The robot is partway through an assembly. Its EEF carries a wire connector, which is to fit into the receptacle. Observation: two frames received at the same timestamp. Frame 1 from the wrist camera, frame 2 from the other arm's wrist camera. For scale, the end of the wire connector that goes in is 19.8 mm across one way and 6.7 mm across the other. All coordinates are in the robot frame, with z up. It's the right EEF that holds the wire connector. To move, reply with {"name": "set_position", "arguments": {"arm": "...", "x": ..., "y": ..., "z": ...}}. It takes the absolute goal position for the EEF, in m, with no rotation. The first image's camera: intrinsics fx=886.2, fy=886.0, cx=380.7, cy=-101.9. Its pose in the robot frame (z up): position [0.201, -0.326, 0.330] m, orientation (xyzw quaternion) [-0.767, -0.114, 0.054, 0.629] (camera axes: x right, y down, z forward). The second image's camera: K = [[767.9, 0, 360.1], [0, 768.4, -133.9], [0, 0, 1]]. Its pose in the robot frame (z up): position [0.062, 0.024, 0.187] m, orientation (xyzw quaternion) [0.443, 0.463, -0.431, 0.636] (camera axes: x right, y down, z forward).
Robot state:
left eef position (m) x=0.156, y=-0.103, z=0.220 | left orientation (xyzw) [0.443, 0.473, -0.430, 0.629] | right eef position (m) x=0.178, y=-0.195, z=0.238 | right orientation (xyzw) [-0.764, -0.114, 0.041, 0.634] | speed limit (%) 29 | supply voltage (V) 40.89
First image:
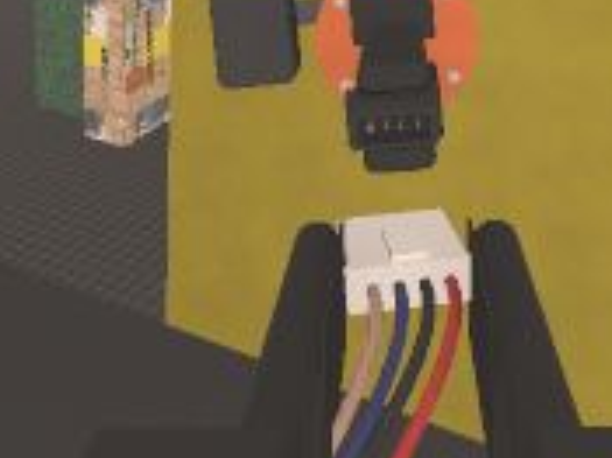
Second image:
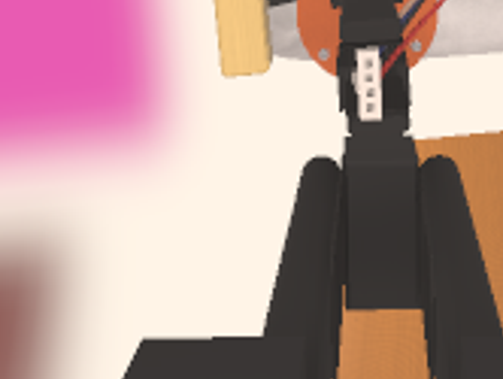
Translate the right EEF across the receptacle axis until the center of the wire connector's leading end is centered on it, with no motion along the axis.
{"name": "set_position", "arguments": {"arm": "right", "x": 0.178, "y": -0.195, "z": 0.238}}
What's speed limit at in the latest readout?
29%
